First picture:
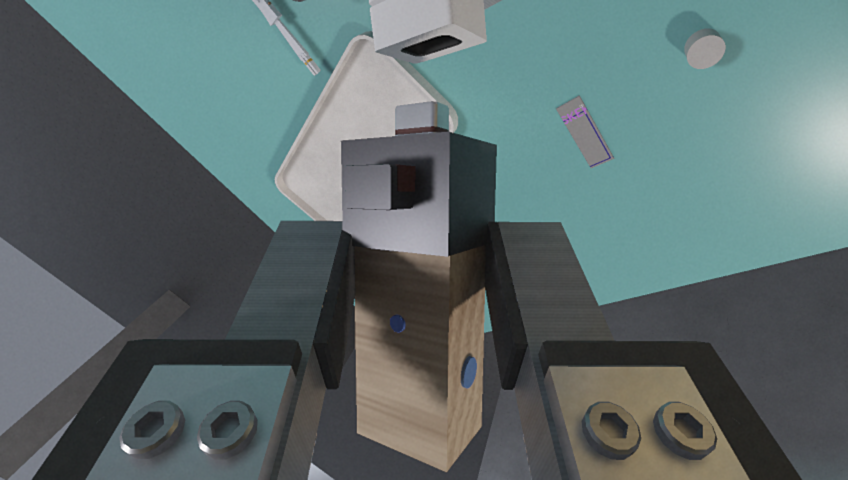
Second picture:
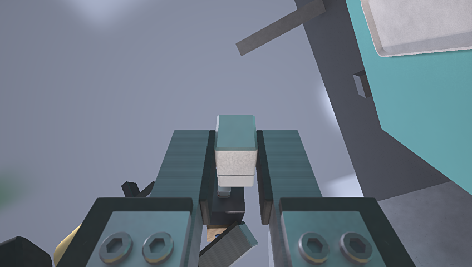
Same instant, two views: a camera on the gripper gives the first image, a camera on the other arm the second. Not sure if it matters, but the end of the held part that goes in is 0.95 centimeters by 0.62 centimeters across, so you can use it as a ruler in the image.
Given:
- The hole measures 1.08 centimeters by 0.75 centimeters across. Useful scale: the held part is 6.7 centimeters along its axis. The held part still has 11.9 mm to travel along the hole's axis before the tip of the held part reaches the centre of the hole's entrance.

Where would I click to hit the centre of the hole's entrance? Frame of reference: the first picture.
(431, 46)
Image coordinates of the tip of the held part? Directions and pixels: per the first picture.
(421, 106)
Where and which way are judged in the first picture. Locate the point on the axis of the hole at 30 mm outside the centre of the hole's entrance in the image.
(446, 197)
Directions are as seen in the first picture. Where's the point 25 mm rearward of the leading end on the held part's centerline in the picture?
(421, 235)
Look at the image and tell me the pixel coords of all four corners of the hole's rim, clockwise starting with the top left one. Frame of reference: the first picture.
(398, 50), (444, 33), (464, 42), (419, 57)
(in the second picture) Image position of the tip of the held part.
(224, 182)
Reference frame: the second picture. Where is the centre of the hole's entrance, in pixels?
(236, 168)
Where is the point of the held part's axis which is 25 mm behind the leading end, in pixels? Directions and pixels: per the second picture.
(221, 202)
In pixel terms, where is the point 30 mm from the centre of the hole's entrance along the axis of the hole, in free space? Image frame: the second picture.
(236, 200)
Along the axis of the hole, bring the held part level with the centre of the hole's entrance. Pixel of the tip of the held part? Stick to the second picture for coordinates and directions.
(223, 168)
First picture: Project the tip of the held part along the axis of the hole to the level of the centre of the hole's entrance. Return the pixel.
(414, 40)
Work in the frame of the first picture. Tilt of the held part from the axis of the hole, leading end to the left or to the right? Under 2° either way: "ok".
right
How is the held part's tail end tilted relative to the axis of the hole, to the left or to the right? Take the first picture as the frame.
left
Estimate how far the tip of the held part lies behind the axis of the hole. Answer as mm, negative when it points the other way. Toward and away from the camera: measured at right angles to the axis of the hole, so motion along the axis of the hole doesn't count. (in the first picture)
-5
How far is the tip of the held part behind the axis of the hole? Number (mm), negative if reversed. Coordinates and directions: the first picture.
-5
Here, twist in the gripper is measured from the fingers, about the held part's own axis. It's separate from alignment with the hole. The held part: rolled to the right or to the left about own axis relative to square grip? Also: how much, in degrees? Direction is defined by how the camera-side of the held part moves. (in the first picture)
32° left
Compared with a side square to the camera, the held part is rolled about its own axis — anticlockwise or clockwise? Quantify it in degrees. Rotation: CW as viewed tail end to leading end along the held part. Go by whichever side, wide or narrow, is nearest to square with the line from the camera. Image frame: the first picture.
32° anticlockwise
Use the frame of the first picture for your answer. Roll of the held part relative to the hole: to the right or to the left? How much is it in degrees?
3° right
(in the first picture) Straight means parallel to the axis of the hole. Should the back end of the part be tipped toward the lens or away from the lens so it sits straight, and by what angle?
Away from the lens, 3°
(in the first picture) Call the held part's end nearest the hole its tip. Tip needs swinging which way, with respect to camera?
Toward the camera.
